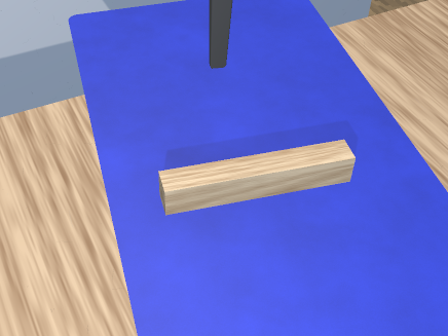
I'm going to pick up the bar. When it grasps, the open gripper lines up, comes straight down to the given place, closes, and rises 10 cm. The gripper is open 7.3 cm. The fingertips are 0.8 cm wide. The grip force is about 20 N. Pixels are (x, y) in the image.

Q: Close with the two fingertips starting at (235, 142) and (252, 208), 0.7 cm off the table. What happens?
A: It's held firmly, and lifts cleanly.
